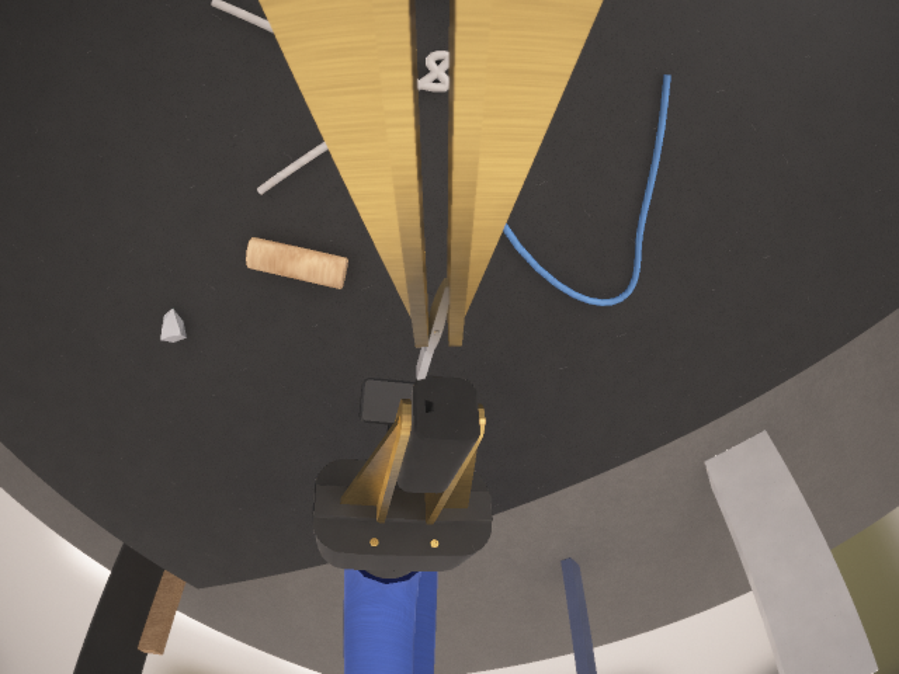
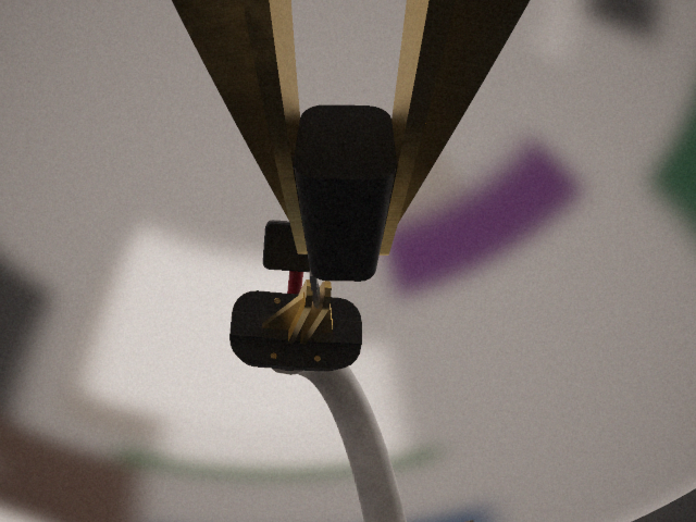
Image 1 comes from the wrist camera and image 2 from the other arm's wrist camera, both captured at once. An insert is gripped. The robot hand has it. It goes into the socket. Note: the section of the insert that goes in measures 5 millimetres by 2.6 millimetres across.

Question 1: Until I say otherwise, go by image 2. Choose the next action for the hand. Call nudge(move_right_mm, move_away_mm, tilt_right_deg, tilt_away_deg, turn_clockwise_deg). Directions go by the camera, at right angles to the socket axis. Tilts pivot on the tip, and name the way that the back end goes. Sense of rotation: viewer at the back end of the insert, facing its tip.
nudge(6.2, -1.7, 0, 0, 1)
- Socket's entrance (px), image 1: [429, 406]
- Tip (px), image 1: [420, 373]
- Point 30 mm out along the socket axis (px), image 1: [447, 355]
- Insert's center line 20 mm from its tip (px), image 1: [432, 332]
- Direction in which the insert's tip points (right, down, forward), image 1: [-0.21, 0.61, 0.76]
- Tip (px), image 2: [312, 271]
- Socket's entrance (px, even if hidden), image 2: [326, 247]
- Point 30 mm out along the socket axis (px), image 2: [328, 282]
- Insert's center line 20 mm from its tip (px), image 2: [315, 290]
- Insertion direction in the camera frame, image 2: [0.02, -0.48, -0.88]
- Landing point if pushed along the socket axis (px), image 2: [308, 245]
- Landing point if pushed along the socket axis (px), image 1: [411, 407]
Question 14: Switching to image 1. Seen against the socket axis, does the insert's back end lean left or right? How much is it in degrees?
0°
